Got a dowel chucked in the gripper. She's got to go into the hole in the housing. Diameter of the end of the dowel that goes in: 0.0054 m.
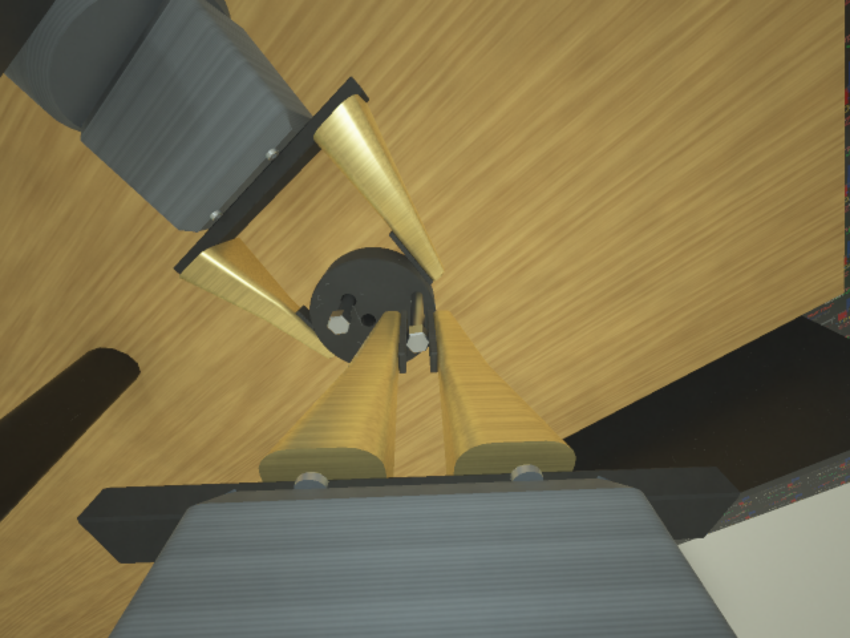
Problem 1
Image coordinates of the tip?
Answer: (416, 297)

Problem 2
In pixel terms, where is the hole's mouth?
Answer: (368, 320)

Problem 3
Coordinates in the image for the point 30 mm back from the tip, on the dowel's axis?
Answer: (417, 332)

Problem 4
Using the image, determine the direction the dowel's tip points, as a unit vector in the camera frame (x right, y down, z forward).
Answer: [-0.04, -0.50, 0.86]

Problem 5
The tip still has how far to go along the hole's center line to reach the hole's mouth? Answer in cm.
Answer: 0.21 cm

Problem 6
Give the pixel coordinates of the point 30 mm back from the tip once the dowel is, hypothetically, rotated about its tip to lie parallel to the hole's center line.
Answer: (417, 332)

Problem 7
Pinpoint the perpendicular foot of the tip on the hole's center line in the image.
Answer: (367, 322)

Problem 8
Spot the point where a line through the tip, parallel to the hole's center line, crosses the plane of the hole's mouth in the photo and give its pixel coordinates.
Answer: (416, 295)

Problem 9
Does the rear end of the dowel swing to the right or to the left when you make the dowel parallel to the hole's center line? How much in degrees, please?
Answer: 0 degrees

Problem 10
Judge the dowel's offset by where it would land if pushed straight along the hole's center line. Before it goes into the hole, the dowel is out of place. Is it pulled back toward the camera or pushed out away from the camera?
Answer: Pulled back

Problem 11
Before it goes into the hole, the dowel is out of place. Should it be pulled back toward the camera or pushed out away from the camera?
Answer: Pushed out
